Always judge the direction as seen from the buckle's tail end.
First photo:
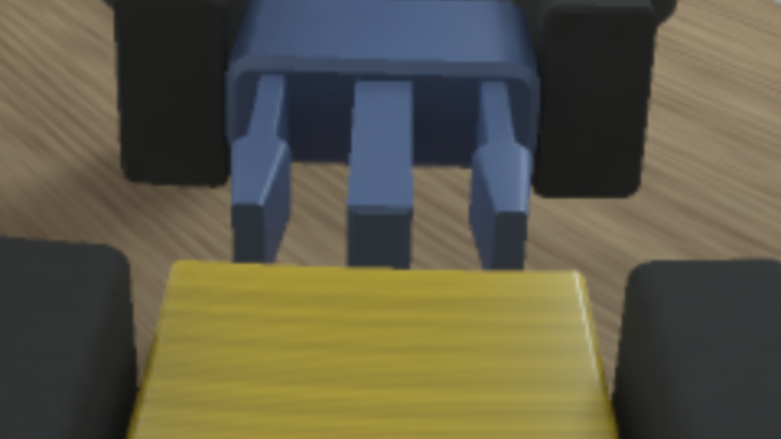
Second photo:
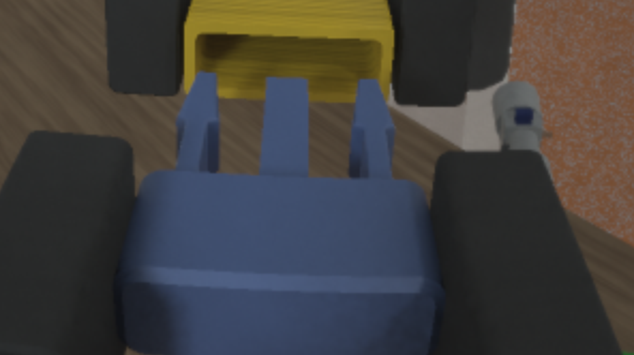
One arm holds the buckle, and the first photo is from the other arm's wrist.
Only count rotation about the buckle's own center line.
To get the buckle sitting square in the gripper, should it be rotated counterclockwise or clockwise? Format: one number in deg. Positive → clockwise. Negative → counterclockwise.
0
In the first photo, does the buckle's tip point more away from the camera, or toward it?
toward
